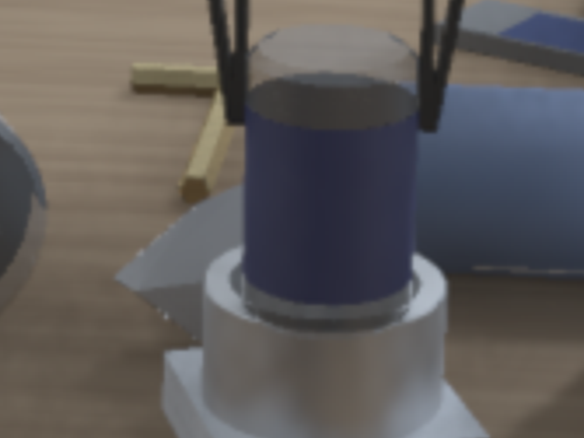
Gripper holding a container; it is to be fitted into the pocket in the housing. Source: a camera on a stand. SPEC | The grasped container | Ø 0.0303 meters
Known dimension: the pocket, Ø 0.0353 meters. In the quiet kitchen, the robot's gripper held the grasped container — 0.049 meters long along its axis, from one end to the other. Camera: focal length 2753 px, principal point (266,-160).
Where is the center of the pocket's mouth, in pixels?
(324,280)
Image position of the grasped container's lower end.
(326,309)
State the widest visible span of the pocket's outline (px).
191 px
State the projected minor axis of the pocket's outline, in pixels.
75 px
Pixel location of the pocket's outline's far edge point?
(326,243)
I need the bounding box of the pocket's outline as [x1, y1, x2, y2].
[229, 243, 420, 319]
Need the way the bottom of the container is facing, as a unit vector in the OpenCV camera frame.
[-0.02, 0.97, 0.24]
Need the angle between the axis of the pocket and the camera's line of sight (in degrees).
67°
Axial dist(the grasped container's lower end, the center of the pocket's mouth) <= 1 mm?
yes
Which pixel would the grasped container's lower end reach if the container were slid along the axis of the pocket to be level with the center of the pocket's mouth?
(326,310)
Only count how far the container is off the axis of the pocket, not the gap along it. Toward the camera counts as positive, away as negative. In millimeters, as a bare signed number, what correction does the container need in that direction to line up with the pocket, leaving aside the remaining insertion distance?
-14
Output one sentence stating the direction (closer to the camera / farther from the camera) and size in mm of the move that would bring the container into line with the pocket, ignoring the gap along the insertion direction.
Move it 14 mm farther from the camera.
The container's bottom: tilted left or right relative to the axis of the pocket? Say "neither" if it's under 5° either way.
neither
